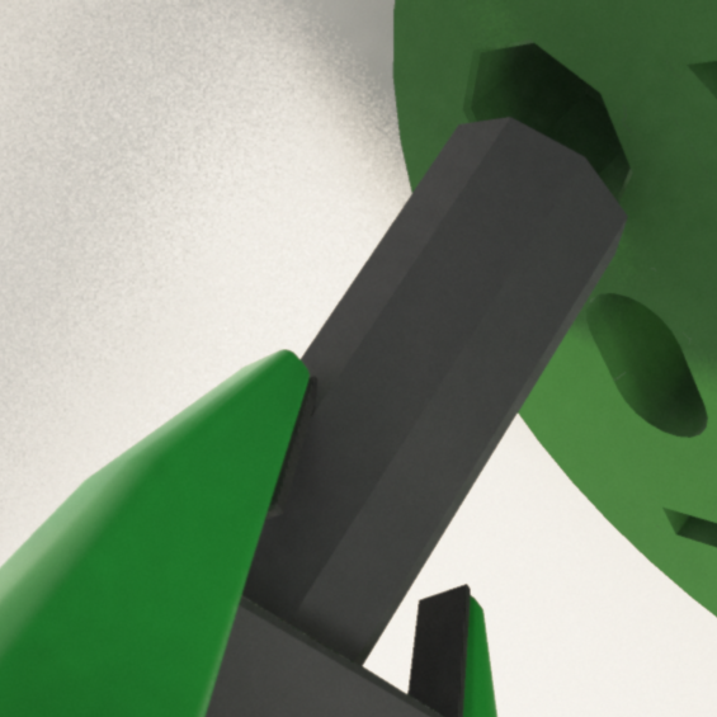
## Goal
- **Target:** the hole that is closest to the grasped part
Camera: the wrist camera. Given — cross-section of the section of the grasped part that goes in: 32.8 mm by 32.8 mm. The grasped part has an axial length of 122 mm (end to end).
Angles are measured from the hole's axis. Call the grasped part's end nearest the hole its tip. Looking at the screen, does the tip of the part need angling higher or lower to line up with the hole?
Lower

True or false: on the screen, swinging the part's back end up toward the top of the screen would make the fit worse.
False

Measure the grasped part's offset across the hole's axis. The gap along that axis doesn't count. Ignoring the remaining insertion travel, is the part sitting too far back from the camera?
No.

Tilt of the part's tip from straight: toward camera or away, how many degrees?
Toward, 6°

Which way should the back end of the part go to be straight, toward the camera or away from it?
Toward the camera, by 6°.

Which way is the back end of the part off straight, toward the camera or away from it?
Away from the camera, by 6°.

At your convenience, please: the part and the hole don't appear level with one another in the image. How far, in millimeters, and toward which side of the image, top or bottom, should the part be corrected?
Toward the top, 6.0 mm

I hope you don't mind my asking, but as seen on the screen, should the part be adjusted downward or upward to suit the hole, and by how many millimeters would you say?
Upward, 6.0 mm
